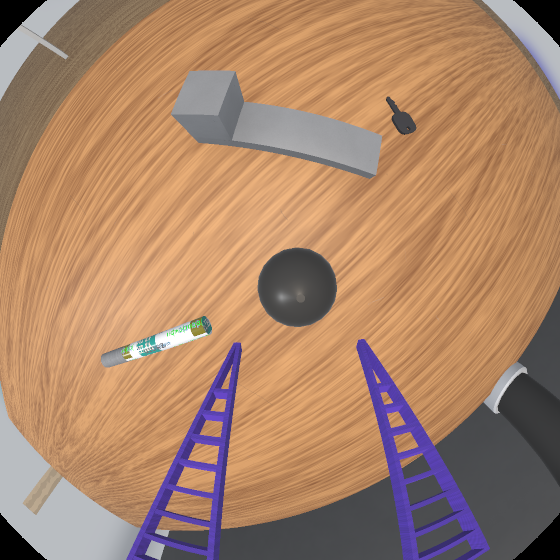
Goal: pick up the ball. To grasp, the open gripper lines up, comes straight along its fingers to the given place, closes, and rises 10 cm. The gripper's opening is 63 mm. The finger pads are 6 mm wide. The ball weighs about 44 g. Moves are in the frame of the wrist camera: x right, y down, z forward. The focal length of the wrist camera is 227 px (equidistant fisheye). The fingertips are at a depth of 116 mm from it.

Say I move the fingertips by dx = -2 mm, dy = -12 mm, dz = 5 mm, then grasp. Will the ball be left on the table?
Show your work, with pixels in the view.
Open fingertips: (238, 323) and (351, 321)
Their height above the table: 57 mm
Way in: clear.
Between the pads: nothing. They close 7 mm short of it.
Answer: Yes

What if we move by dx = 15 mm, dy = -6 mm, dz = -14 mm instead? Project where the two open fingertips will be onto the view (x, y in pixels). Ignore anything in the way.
(267, 343) and (393, 336)

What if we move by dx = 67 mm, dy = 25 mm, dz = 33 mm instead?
(345, 364) and (418, 355)
